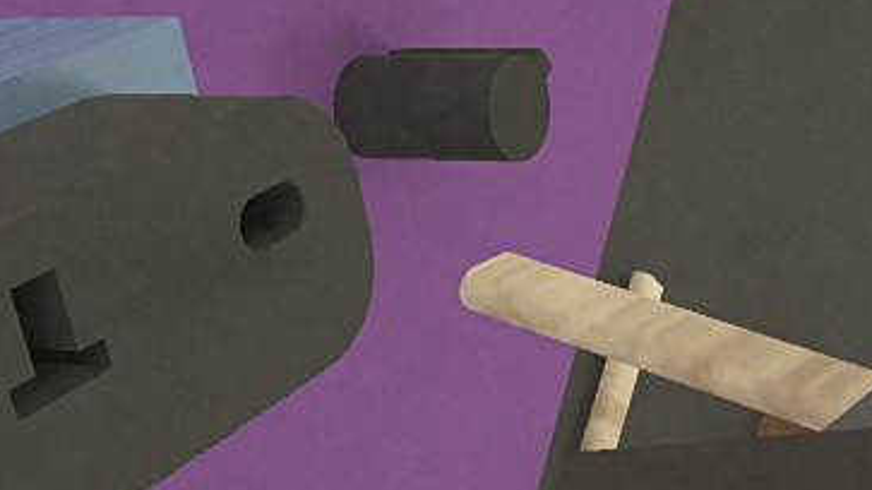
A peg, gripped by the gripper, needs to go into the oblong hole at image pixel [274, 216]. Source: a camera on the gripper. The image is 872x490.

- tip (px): (490, 280)
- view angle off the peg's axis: 49°
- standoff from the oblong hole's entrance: 18.0 mm
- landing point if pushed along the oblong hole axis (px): (349, 273)
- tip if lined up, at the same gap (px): (422, 220)
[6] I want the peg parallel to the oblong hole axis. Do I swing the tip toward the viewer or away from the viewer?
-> toward
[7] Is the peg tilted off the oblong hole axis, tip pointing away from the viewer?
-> yes
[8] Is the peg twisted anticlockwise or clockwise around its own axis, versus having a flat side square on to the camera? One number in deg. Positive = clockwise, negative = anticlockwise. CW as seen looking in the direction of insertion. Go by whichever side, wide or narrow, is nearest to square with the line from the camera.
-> -33
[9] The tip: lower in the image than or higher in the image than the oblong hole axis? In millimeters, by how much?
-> lower, 5.7 mm
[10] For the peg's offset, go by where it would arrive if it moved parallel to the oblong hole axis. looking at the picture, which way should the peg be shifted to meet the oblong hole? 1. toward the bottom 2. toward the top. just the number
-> 2
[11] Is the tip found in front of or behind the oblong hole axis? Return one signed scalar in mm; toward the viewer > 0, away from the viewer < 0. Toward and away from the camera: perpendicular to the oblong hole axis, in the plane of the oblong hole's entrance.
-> -11.8
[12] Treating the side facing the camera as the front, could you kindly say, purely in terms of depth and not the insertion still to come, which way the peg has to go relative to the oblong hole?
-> Toward the front
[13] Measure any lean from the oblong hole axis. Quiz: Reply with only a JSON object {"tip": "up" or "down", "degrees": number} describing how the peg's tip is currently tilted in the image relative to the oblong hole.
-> {"tip": "up", "degrees": 12}
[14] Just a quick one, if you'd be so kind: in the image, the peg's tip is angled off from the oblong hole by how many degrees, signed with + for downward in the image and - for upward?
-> -12°
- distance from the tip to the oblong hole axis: 13.1 mm
